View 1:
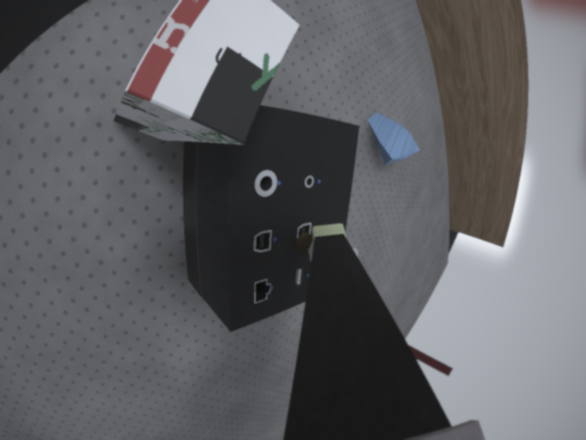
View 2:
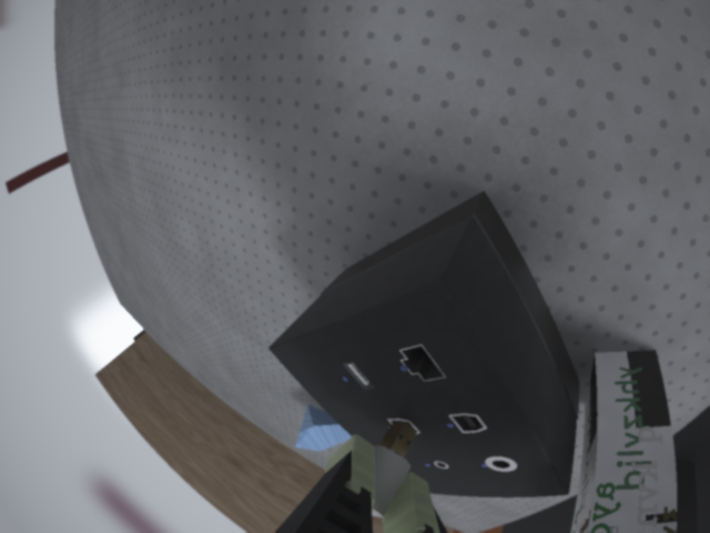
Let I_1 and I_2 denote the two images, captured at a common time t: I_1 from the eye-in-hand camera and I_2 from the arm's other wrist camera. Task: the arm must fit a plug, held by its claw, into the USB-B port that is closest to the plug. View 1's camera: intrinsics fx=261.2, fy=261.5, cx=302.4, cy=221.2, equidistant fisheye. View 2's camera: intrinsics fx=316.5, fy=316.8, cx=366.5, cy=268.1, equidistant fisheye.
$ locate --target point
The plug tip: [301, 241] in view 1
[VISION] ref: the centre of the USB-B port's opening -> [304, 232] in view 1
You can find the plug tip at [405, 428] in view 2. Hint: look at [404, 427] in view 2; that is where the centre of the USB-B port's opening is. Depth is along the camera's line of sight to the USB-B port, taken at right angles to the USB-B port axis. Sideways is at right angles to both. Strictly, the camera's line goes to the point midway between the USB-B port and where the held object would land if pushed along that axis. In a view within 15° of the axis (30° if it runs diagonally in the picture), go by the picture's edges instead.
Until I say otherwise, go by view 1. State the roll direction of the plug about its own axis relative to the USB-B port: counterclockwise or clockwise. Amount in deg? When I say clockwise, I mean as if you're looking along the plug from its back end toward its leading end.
Counterclockwise, 17 degrees

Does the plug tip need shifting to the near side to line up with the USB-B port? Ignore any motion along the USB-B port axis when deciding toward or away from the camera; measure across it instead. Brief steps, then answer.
View 1: leading end at [301, 241], USB-B port at [304, 232]
View 2: leading end at [405, 428], USB-B port at [404, 427]
Let g be the gap along the axis, d the offset away from view 1's camera, and s the offset downward in view 1
s ≈ 4.8 mm
In view 1 it looks 0.5 mm out along the axis: 0.74 g + 0.67 d - 0.02 s = 0.5
In view 2 it looks 0.4 mm across the axis (right is positive): -0.94 d - 0.35 s = 0.4
Solving: g = 2.8 mm, d = -2.2 mm
So: No

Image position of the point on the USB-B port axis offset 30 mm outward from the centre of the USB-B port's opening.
[348, 252]

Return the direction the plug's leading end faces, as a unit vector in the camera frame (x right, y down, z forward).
[-0.70, -0.27, 0.67]

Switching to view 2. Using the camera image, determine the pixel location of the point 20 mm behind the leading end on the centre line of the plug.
[378, 477]

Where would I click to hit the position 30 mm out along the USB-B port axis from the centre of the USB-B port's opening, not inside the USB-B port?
[365, 498]

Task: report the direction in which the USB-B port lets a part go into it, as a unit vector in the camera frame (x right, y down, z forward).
[0.46, -0.50, 0.74]

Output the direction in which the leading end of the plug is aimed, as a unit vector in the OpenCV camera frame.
[0.48, -0.51, 0.71]

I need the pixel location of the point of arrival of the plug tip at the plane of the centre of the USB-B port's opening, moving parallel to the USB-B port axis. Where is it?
[409, 421]

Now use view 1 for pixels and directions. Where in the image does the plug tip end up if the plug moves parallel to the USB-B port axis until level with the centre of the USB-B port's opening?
[297, 239]

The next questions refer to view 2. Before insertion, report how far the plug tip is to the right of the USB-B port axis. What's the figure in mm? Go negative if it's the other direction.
0.5

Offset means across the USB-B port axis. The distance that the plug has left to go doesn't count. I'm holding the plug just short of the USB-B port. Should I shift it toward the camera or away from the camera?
I should shift it away from the camera.

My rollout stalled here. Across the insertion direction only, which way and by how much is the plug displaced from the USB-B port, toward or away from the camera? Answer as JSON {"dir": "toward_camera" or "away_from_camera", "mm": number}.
{"dir": "toward_camera", "mm": 5.2}

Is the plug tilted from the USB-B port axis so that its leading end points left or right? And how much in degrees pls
Right, 1 degree
